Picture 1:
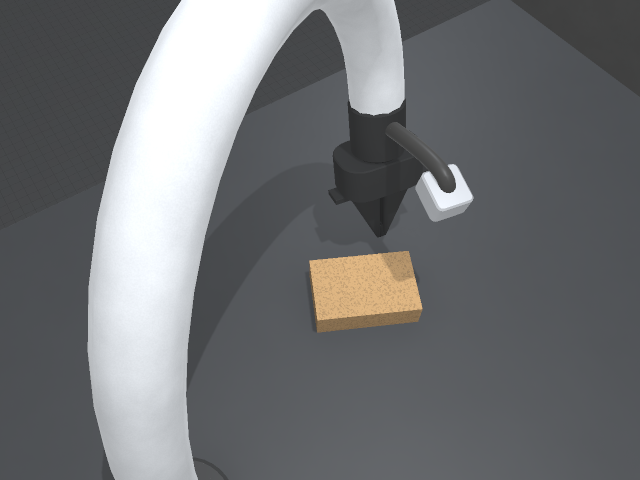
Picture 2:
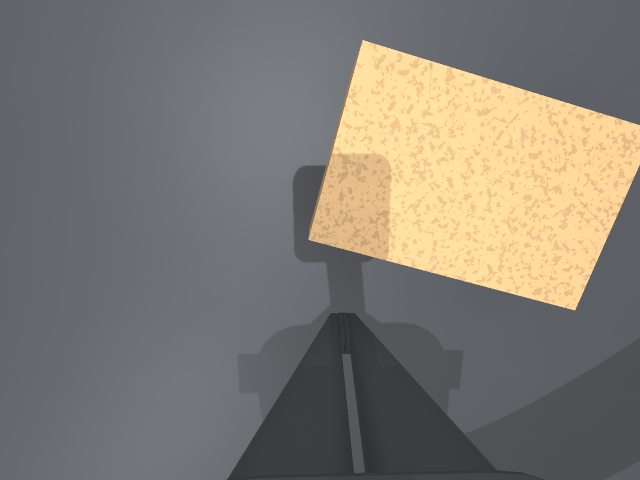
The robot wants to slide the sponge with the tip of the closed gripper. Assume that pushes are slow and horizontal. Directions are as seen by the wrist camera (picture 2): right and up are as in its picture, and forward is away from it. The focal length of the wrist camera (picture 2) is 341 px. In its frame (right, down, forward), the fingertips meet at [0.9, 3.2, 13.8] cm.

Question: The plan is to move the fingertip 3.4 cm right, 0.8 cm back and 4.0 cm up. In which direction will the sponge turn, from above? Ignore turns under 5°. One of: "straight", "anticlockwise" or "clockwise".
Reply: straight
